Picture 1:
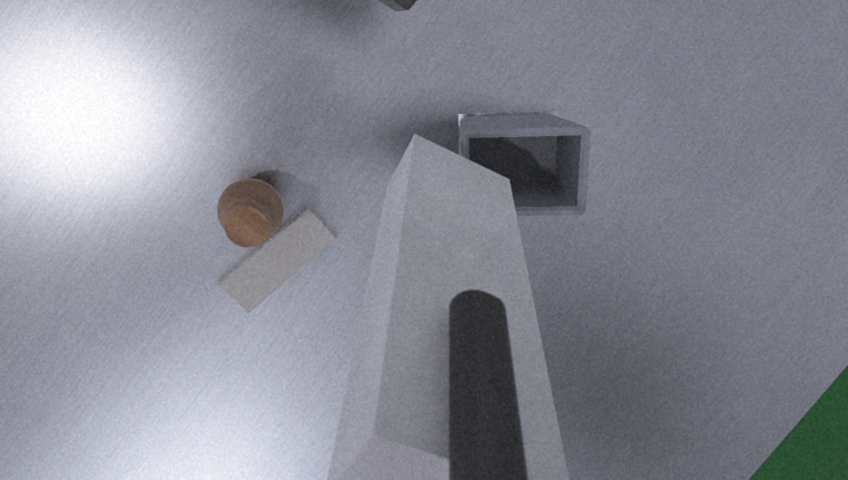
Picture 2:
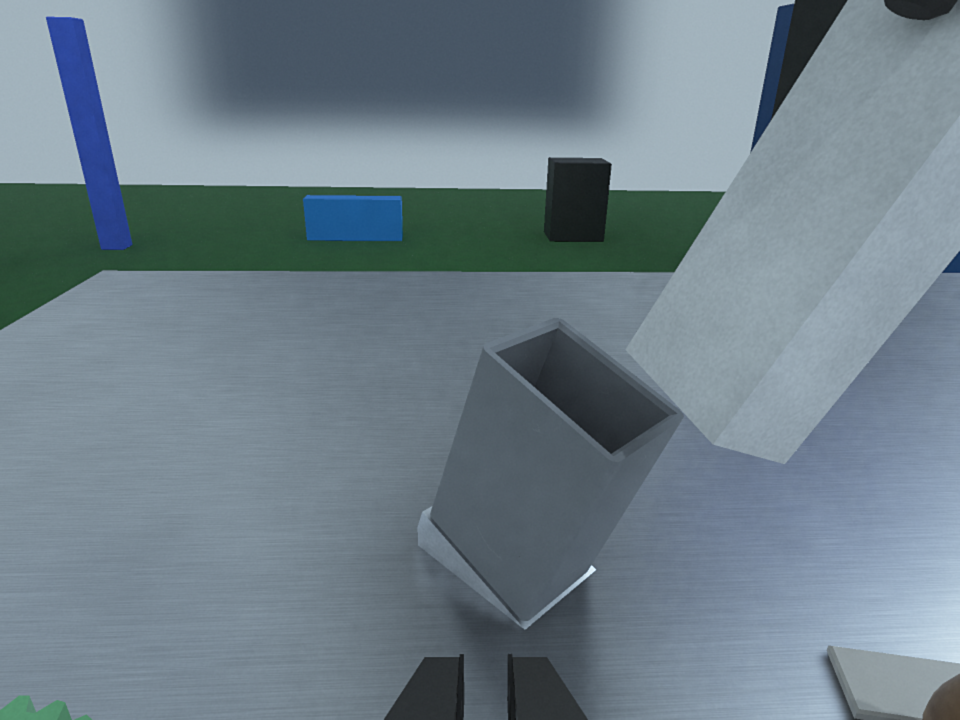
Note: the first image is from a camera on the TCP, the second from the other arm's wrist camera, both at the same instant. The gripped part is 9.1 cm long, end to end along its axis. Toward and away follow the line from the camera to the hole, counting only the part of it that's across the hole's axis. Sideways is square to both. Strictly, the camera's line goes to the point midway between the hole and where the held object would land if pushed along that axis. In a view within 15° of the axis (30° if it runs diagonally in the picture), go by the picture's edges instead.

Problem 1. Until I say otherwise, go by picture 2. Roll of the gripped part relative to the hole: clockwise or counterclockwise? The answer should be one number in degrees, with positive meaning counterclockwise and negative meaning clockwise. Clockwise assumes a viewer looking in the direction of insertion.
-29

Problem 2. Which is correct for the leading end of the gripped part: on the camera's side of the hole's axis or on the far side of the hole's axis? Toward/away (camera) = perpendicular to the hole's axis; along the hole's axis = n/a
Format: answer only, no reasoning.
camera's side

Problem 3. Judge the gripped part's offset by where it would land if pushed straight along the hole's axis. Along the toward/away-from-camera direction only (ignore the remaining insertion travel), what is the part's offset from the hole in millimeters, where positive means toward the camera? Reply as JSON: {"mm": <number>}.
{"mm": 7.5}

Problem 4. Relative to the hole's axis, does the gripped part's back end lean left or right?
right

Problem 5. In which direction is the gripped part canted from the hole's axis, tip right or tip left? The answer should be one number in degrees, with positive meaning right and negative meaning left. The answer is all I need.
-5

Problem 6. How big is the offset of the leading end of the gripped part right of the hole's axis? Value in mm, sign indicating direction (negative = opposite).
21.7

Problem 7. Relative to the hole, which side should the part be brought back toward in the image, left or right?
Left

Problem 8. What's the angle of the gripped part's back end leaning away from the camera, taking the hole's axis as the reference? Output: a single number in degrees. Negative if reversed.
17
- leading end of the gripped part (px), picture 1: (447, 182)
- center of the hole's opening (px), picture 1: (524, 173)
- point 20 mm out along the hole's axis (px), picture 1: (532, 186)
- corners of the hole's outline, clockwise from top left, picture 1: (469, 138), (581, 135), (577, 207), (469, 208)
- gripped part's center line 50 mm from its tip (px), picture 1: (446, 301)
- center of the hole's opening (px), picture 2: (583, 380)
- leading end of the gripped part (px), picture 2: (699, 403)
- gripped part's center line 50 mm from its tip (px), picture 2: (884, 145)
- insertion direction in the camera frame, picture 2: [-0.25, 0.76, 0.60]
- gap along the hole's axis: 13.2 mm
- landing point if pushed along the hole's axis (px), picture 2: (669, 451)
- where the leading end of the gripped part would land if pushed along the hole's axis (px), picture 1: (448, 174)

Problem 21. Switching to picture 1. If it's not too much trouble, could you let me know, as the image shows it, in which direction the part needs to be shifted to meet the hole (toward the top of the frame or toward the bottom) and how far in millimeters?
Toward the top of the frame, 0.7 mm
